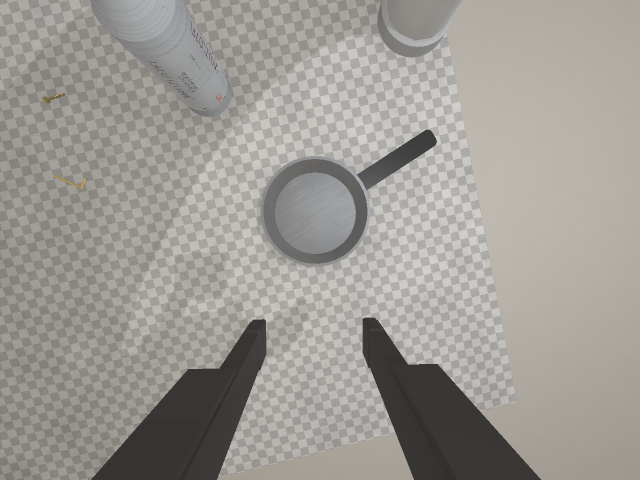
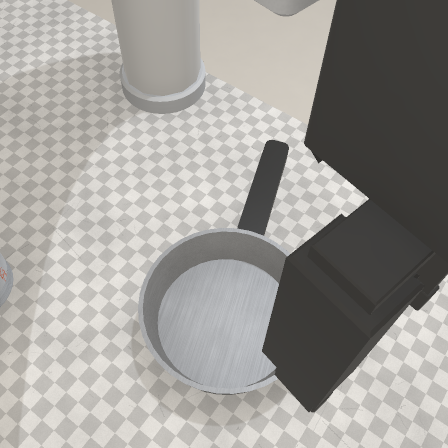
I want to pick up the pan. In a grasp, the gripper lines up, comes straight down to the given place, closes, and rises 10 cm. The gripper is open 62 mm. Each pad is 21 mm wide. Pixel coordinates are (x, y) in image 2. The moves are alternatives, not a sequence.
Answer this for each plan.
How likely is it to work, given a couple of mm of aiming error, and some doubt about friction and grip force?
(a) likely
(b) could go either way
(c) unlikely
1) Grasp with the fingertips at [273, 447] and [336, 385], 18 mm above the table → c
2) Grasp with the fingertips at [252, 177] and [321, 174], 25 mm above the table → b
